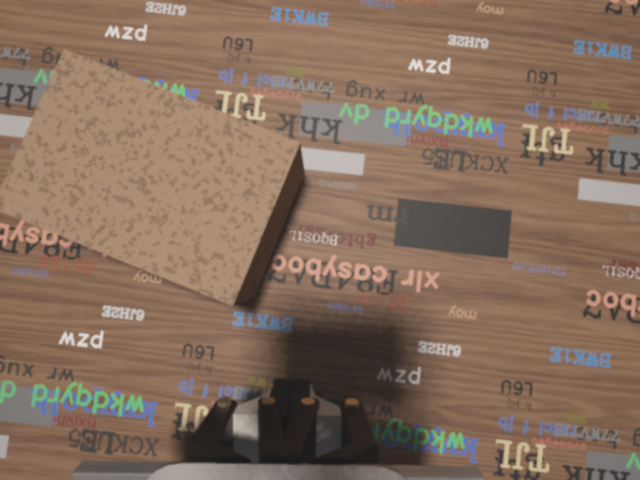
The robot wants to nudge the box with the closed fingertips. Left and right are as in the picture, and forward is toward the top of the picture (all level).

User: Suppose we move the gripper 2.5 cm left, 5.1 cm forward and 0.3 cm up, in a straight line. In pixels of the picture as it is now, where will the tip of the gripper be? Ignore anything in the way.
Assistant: [228, 273]

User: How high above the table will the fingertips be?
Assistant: 3.9 cm

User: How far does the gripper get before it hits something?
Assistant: About 3.4 cm

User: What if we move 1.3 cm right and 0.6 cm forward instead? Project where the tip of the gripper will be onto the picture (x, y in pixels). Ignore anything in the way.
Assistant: [324, 390]

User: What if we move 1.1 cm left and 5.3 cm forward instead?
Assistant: [264, 271]
